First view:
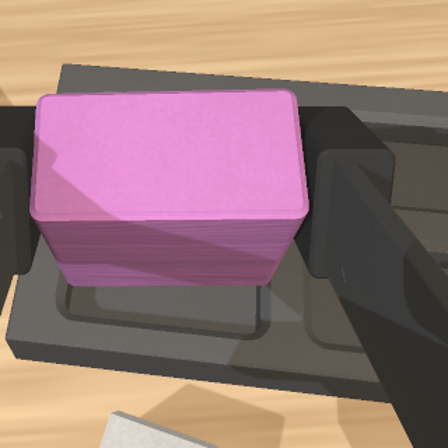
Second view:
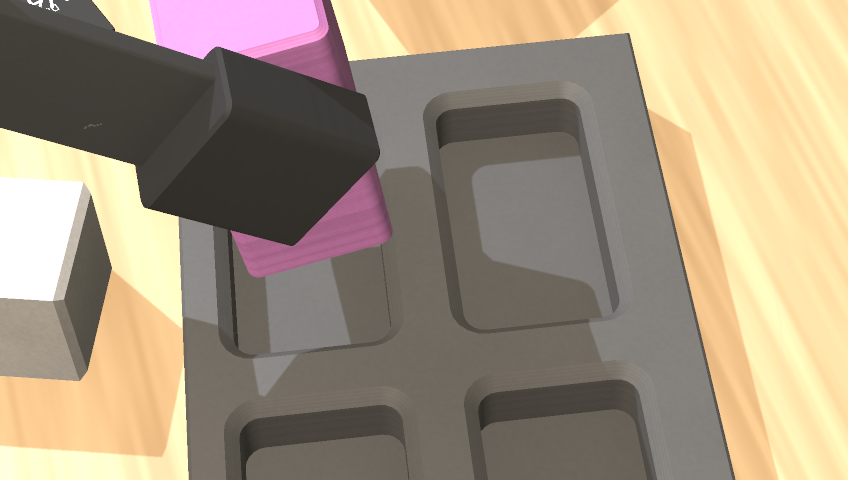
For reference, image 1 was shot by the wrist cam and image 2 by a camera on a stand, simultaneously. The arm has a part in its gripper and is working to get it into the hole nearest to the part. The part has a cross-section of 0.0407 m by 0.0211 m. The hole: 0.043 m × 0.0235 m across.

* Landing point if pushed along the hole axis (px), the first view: (165, 266)
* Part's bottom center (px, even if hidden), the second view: (299, 156)
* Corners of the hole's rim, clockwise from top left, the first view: (78, 213), (262, 231), (261, 332), (61, 310)
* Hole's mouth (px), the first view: (164, 269)
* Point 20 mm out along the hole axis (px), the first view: (166, 232)
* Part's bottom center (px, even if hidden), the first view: (166, 235)
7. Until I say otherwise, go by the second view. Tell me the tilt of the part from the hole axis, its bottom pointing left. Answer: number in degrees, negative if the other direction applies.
-8.1
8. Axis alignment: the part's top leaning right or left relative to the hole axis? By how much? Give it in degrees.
8.1° left
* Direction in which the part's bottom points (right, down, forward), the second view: [0.17, 0.58, 0.80]
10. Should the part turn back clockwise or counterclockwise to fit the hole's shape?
clockwise
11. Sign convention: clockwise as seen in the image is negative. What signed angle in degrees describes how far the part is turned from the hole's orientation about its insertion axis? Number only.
6.0
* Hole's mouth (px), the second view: (302, 224)
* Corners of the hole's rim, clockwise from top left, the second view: (220, 124), (365, 109), (392, 332), (233, 349)
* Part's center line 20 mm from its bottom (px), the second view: (266, 66)
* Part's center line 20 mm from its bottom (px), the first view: (166, 203)
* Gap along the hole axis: 16.5 mm
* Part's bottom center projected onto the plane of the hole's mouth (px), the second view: (308, 223)
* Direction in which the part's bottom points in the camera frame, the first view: [0.07, 0.44, 0.89]
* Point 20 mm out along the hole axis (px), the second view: (291, 141)
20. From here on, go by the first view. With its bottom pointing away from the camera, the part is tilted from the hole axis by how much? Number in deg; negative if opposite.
8.1
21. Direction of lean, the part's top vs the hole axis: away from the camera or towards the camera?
Towards
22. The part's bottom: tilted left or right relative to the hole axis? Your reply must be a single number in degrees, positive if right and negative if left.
0.9
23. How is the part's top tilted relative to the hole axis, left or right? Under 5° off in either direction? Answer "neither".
neither
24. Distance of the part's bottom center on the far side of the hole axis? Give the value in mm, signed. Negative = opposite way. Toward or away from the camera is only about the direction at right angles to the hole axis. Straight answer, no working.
0.8
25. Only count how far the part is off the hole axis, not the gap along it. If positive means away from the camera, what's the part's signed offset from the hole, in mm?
+0.8 mm
